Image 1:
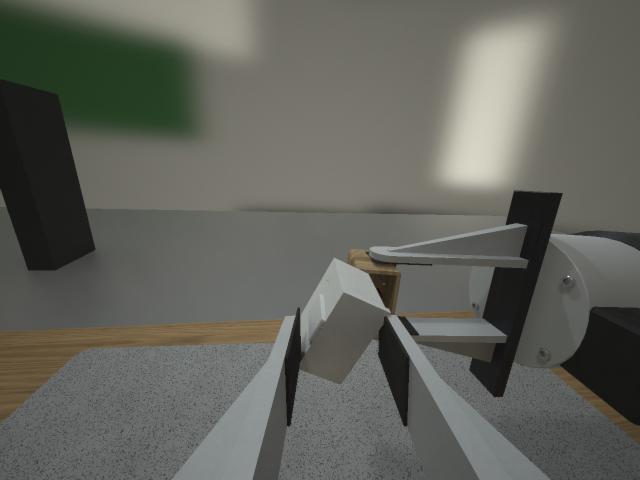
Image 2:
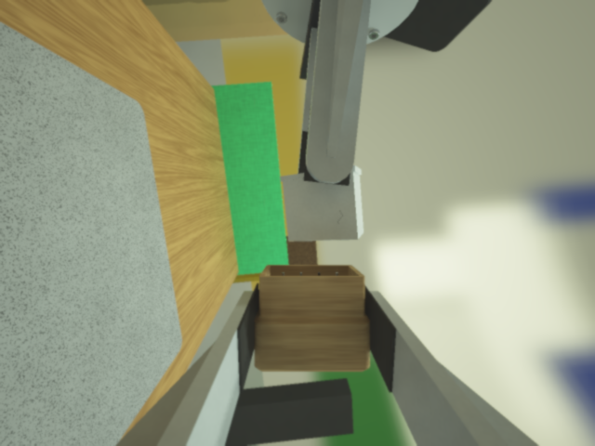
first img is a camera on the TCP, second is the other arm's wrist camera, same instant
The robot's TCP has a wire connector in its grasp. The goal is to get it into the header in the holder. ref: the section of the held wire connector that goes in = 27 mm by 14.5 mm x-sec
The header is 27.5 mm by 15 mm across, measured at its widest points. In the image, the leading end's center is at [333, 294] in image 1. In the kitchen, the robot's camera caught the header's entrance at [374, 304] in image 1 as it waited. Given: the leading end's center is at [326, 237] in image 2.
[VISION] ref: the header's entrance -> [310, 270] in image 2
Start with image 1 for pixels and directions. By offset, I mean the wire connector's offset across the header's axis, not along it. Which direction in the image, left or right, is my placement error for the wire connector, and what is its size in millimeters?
Left, 15 mm
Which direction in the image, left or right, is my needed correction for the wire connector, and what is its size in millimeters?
Right, 15 mm
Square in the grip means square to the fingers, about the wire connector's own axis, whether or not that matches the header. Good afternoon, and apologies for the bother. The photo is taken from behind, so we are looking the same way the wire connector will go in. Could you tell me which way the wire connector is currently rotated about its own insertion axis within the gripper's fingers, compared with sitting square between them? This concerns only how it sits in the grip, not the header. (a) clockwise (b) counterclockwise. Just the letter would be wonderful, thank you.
a
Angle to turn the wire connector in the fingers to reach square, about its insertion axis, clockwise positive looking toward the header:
-29°
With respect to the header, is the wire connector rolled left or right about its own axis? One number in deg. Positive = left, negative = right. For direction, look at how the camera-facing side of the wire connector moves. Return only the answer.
-23
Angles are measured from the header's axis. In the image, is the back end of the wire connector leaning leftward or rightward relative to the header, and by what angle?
Rightward, 2°
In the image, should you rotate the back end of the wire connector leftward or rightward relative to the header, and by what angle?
Leftward, 2°
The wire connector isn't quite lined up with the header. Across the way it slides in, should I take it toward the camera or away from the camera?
away
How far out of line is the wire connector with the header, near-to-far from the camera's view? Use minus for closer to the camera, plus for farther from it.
-13 mm
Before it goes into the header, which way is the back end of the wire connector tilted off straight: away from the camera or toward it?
The back end is tilted 7° away from the camera.
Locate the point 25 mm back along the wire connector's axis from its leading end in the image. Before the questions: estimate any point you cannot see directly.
[341, 340]
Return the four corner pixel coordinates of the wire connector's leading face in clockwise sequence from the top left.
[334, 257], [368, 273], [333, 328], [300, 314]
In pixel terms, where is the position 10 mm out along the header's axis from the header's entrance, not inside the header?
[379, 317]
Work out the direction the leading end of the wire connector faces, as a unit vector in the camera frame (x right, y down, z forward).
[-0.04, -0.32, 0.95]
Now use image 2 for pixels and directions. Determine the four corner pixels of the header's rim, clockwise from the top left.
[270, 265], [348, 265], [359, 275], [264, 275]
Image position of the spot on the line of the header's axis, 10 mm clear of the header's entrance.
[310, 239]
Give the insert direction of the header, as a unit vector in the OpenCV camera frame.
[0.00, 1.00, 0.01]
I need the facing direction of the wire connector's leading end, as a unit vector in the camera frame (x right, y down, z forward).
[0.10, 0.99, 0.09]
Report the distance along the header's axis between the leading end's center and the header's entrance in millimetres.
9 mm
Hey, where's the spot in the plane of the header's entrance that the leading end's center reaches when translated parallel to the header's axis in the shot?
[326, 260]
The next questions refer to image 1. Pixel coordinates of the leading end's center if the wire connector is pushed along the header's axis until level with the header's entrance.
[333, 284]
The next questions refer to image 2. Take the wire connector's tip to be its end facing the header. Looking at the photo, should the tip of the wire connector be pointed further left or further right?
It should be pointed further left.
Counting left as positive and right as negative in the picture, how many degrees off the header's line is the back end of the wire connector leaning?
5°
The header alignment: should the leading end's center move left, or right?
left
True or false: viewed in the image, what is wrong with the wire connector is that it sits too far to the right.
True
